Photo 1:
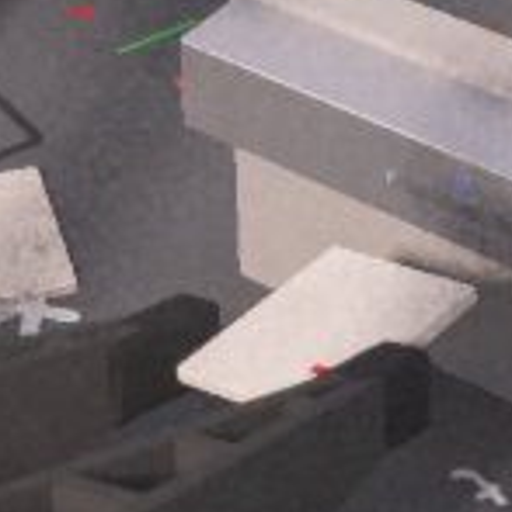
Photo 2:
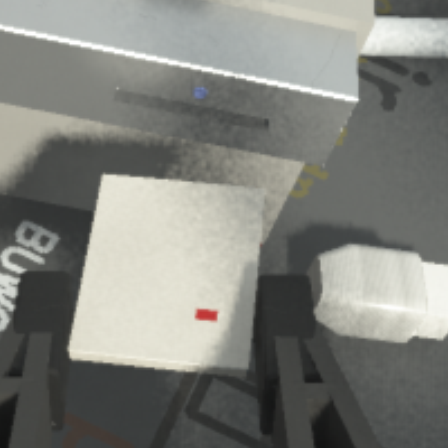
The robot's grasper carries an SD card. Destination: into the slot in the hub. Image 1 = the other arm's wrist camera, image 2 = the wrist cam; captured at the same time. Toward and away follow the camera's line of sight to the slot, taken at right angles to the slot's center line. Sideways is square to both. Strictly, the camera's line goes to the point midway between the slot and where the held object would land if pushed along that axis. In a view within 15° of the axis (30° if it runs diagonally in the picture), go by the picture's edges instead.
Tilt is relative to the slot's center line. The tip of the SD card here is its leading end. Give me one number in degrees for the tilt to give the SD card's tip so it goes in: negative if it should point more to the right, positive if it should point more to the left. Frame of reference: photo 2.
+3°
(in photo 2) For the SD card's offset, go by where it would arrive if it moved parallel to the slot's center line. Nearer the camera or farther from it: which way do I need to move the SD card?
Nearer the camera.
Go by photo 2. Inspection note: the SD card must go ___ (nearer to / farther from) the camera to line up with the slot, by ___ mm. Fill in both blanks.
Nearer to, 2 mm
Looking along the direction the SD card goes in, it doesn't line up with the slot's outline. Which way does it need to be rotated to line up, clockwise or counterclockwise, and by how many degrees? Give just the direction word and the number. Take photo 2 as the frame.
clockwise 13
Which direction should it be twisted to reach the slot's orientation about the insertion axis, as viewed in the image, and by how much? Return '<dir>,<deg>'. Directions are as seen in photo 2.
clockwise,13
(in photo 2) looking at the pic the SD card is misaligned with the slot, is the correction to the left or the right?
to the right
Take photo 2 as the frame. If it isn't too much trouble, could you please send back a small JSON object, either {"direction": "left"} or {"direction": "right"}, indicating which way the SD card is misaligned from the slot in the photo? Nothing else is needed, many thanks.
{"direction": "left"}
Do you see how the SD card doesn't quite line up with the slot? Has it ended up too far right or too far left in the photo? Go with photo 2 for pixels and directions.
It's ended up too far left.
